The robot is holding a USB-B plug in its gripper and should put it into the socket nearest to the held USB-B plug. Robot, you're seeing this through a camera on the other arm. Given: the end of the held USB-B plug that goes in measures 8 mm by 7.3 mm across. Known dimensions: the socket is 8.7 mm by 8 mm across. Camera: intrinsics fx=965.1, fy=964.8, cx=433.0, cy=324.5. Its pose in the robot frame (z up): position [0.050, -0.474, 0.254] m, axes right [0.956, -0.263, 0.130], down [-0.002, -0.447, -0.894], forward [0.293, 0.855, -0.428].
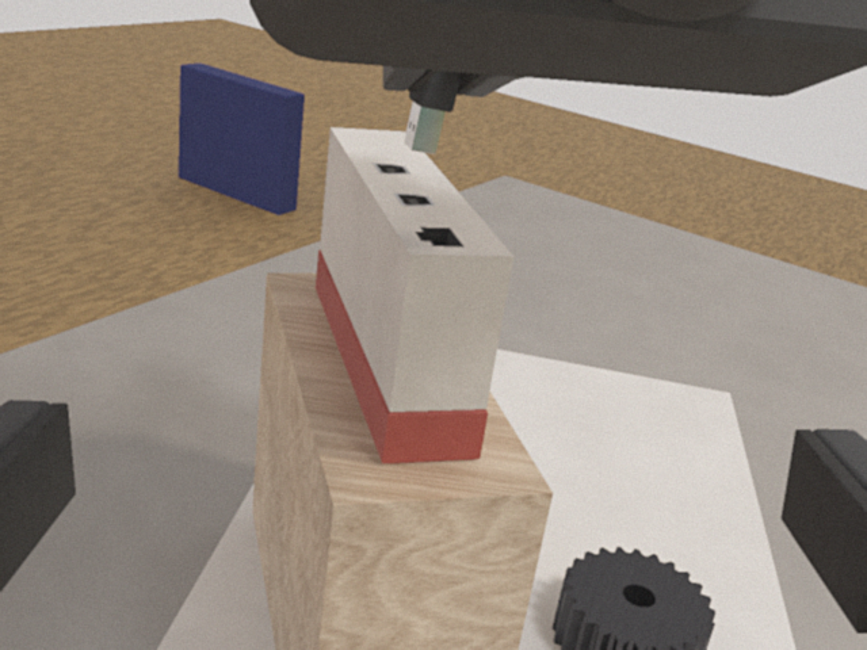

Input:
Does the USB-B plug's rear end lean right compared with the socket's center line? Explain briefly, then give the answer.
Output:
Leading end at [420, 149]
20 mm back along its center line: [436, 75]
If it were straight, that would be at [429, 74]
The difference has a component of 7.3 px right
At about 3.83 px/mm, that's 7.3 / 3.83 = 1.9 mm
Its rear end leans asin(1.9 / 20) = 5° that way, so its leading end points left
Answer: yes
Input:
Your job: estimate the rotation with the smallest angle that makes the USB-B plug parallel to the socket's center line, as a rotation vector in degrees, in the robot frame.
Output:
[3, -7, 0]
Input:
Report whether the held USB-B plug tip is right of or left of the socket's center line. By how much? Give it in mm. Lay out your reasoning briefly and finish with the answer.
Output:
Leading end at [420, 149], socket at [414, 200]
Gap along the axis ≈ 14.8 mm
Pushed straight in, it lands at [413, 201]
Its miss has a component of 1.0 px left
Scale that way ≈ 3.62 px/mm
Offset = 1.0 / 3.62 = 0.3 mm
Answer: left, 0.3 mm
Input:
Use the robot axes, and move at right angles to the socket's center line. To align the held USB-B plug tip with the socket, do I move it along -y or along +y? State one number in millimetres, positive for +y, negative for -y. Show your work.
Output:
Move right ≈ 0.3 mm, along [0.96, -0.29, 0.00]
Move farther from the camera ≈ 1.4 mm, along [0.29, 0.96, 0.00]
y: 0.3 × -0.29 + 1.4 × 0.96 = 1.3 mm
Answer: 1.3
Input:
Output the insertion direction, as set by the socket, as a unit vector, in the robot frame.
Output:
[0.00, 0.00, -1.00]
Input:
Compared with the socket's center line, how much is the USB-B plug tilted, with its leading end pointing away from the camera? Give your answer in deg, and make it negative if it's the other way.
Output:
-5
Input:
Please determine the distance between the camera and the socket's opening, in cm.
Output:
27.0 cm
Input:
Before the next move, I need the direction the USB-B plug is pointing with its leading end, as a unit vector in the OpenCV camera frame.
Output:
[-0.22, 0.91, 0.34]
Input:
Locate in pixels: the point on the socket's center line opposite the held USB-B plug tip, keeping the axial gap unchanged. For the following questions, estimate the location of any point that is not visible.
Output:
[421, 148]
